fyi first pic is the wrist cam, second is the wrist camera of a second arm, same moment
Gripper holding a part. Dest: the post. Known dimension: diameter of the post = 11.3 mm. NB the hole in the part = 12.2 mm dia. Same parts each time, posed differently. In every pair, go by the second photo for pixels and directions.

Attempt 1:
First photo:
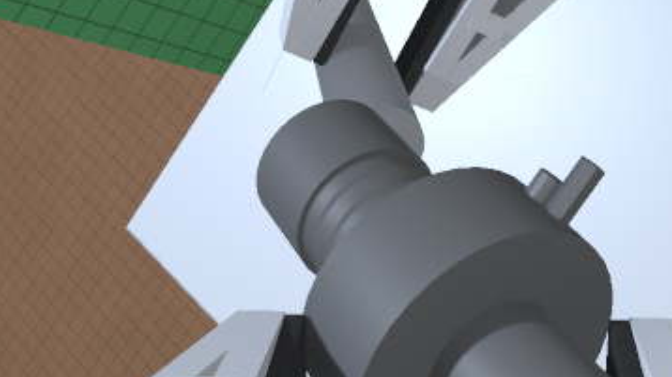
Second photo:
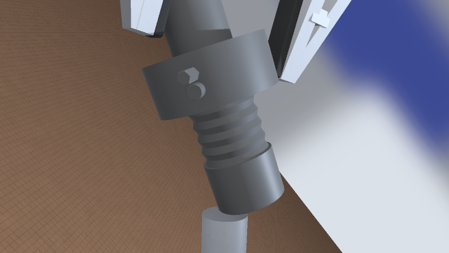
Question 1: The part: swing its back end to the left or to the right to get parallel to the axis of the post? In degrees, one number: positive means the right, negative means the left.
20
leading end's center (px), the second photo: (251, 198)
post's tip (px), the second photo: (225, 213)
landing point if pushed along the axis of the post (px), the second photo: (250, 209)
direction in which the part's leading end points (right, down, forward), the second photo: [0.30, 0.91, 0.29]
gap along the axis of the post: 3.0 mm

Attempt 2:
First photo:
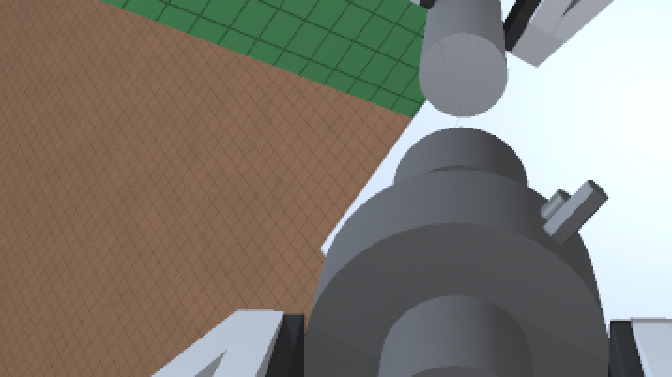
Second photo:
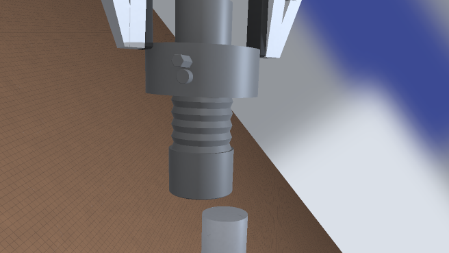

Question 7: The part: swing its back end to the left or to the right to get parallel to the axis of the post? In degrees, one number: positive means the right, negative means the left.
0
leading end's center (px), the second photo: (200, 190)
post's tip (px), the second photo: (225, 213)
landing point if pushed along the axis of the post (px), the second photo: (200, 196)
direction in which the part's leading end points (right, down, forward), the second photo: [-0.04, 0.97, 0.23]
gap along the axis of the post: 1.8 mm

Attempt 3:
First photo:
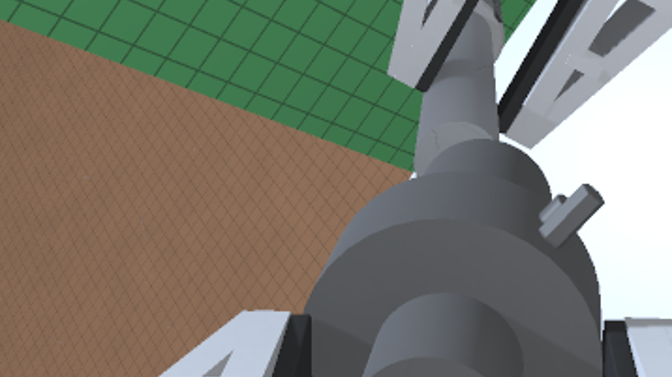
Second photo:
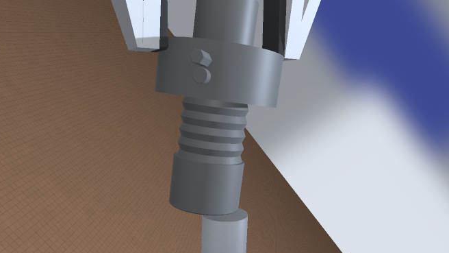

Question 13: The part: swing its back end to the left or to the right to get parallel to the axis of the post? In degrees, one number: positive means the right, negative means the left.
-5
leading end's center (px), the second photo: (203, 204)
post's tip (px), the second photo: (225, 213)
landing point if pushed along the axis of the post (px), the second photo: (203, 209)
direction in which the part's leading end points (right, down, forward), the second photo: [-0.13, 0.98, 0.18]
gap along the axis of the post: 1.3 mm

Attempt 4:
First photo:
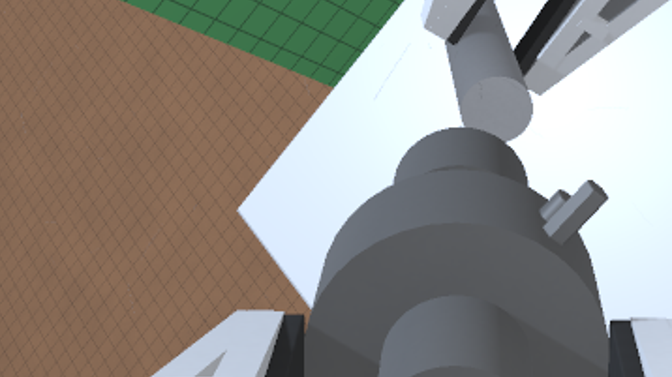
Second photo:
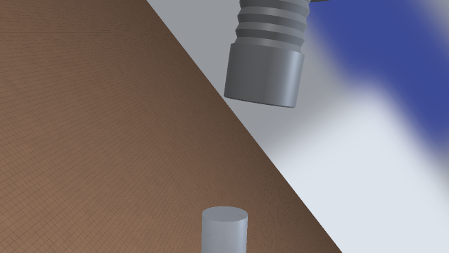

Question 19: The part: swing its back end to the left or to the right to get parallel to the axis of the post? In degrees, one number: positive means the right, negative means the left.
-6
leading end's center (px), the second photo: (259, 102)
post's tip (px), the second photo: (225, 213)
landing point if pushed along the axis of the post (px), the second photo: (253, 209)
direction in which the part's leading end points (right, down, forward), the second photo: [-0.15, 0.97, 0.21]
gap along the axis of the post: 27.2 mm
